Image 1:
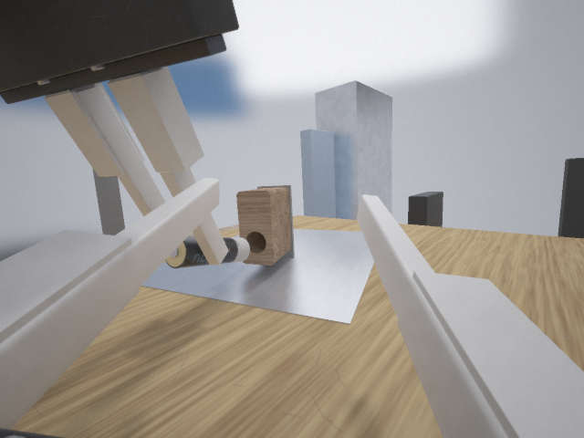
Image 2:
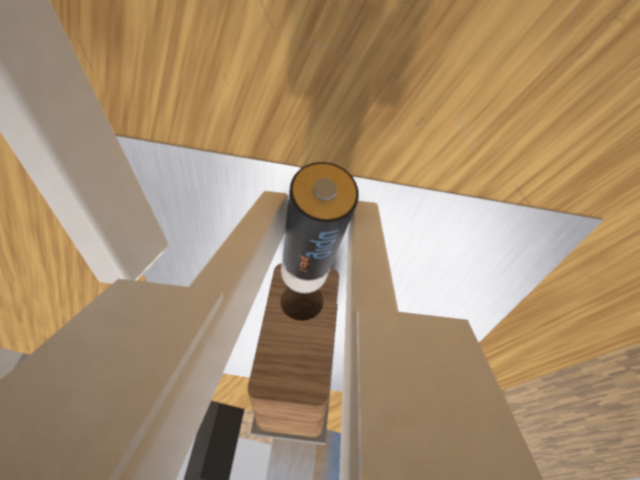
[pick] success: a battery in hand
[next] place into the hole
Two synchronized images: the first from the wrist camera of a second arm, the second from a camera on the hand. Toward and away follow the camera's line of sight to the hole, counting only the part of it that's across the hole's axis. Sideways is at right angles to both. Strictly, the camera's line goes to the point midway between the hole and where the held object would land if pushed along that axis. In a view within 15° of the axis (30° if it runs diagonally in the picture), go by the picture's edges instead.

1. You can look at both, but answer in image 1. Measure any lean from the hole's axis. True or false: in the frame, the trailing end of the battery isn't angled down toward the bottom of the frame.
True
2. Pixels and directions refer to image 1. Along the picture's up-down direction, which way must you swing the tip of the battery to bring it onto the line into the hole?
Upward
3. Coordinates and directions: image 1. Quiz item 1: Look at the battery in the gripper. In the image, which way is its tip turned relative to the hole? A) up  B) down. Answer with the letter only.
B
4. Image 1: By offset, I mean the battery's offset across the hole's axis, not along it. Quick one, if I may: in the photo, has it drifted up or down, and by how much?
Up, 1.2 mm
